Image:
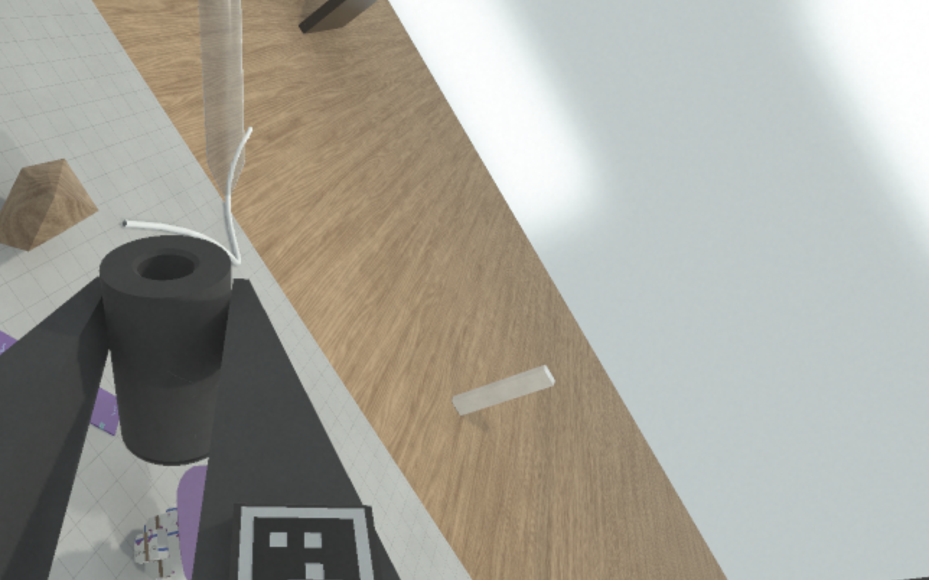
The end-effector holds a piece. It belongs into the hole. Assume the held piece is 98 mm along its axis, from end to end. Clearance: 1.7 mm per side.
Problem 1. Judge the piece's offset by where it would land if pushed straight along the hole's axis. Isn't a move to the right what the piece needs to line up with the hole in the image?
No
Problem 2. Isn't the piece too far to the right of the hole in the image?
Yes
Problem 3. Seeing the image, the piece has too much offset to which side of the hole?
The right
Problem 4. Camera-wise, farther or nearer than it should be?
Farther
